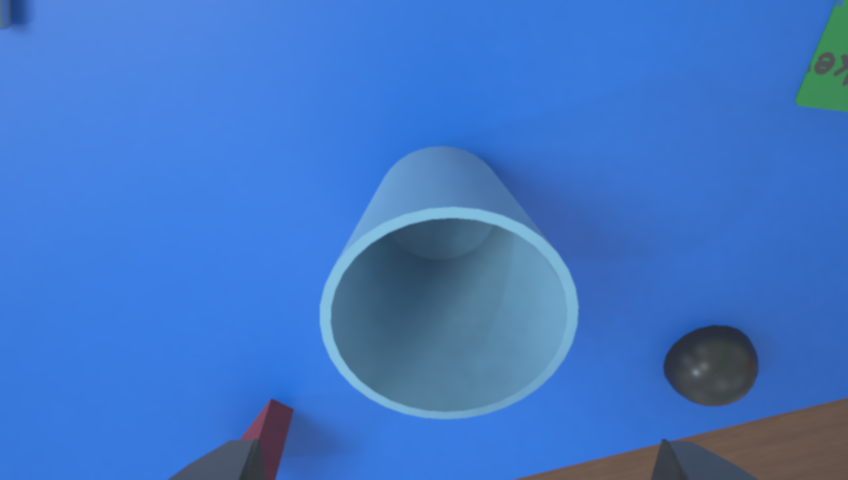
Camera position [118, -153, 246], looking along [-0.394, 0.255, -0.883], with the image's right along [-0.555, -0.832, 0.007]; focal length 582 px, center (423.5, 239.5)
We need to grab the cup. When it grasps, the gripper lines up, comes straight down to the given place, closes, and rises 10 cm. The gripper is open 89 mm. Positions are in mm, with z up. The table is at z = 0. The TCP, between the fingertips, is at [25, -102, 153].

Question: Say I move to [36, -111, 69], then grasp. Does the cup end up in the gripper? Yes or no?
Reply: Yes

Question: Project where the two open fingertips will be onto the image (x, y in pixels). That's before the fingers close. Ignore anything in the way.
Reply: [320, 233] and [580, 235]

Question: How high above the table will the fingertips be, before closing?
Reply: 69 mm

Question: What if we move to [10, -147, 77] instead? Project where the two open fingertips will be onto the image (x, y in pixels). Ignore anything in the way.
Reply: [452, 246] and [719, 248]

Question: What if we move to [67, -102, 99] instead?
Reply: [207, 215] and [526, 217]
